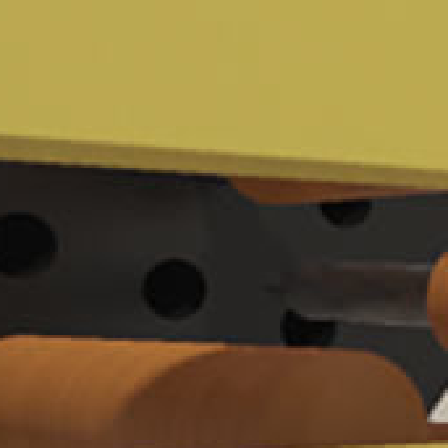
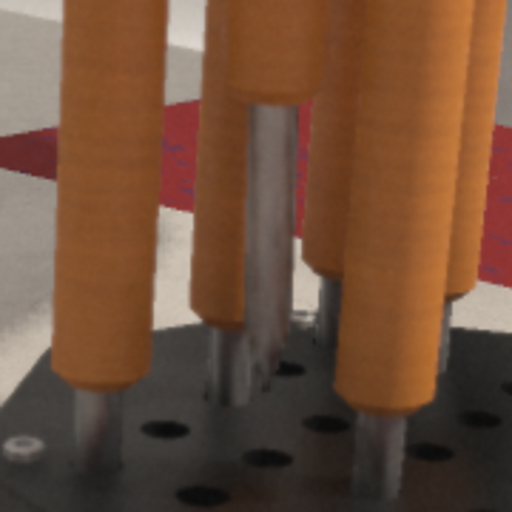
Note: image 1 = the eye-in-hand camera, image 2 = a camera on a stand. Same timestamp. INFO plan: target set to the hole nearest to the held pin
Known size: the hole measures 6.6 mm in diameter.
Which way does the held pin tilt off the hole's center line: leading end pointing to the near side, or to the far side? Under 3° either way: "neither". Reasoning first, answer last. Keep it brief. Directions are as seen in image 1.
If it were straight, the held pin would be seen about 26° from end-on
It's seen about 27° from end-on
Its rear end leans 27 - 26 = 1° to the far side, so its leading end points to the near side
=> neither
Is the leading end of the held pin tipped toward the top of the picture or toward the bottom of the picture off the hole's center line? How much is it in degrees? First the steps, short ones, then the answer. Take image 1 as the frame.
Leading end at (269, 286)
20 mm back along its center line: (375, 293)
If it were straight, that would be at (371, 285)
The difference has a component of 7.3 px toward the bottom of the picture
At about 10.44 px/mm, that's 7.3 / 10.44 = 0.7 mm
Its rear end leans asin(0.7 / 20) = 2° that way, so its leading end points toward the top of the picture
=> Up, 2°
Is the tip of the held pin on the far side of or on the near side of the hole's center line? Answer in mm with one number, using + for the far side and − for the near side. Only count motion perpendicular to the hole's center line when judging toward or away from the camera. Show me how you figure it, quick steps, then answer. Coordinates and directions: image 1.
Image 1: leading end at (269, 286), hole at (175, 289)
Image 2: leading end at (265, 391), hole at (267, 458)
Let g be the gap along the axis, d the offset away from image 1's camera, and s the offset downward in image 1
s ≈ -0.2 mm
In image 1 it looks 8.7 mm out along the axis: 0.4 g + 0.92 d = 8.7
In image 2 it looks 8.1 mm out along the axis: 0.93 g - 0.37 d + 0.08 s = 8.1
Solving: g = 10.6 mm, d = 4.8 mm
=> 4.8
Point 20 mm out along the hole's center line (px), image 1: (266, 288)
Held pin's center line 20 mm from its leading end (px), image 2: (270, 233)
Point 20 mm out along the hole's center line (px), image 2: (278, 307)
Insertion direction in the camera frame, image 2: [-0.08, 0.95, 0.32]
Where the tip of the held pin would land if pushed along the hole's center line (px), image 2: (259, 472)
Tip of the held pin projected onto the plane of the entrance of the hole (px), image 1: (221, 287)
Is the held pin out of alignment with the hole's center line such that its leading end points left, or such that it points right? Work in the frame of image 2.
Right
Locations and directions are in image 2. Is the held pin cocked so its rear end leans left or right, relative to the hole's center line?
Left
